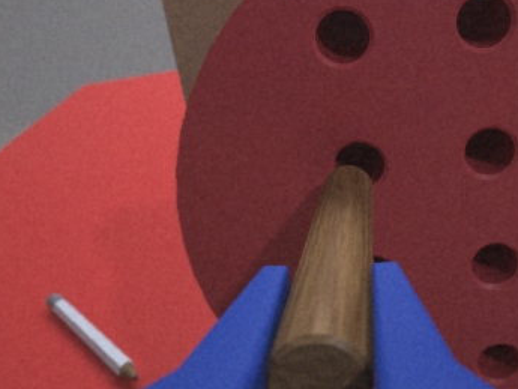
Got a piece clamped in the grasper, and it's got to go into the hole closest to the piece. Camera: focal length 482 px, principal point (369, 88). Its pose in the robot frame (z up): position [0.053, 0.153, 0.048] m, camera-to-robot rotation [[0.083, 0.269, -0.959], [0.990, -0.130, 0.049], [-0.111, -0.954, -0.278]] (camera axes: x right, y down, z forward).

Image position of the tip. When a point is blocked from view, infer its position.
(348, 188)

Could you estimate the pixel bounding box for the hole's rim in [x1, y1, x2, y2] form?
[333, 144, 384, 190]

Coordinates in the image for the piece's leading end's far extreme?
(347, 209)

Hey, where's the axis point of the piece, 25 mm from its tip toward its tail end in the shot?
(343, 222)

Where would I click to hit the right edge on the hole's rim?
(384, 168)

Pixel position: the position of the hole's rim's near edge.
(360, 144)

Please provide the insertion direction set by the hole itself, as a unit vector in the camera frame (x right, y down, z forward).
[-0.01, -0.28, 0.96]

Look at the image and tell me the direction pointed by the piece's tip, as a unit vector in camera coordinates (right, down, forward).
[0.01, -0.12, 0.99]

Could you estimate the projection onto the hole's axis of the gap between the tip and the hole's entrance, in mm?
9.1

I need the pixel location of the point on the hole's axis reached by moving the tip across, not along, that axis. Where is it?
(358, 181)

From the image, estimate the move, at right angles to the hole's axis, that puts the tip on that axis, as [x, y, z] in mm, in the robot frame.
[0.2, 3.3, 2.1]

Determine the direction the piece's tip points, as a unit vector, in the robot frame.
[-0.98, 0.07, -0.16]

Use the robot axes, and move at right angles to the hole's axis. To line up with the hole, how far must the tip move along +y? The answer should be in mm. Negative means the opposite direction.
3.3

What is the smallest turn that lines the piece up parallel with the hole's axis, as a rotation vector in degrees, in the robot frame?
[1, 9, 0]

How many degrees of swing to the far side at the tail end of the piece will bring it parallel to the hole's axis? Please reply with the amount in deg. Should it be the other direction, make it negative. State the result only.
9

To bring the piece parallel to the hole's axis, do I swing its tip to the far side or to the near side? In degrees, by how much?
9° to the near side

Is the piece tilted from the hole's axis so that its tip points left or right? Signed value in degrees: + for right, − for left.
1

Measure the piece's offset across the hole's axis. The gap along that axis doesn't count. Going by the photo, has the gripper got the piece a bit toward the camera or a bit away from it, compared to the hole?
A bit away from the camera, 2.6 mm.
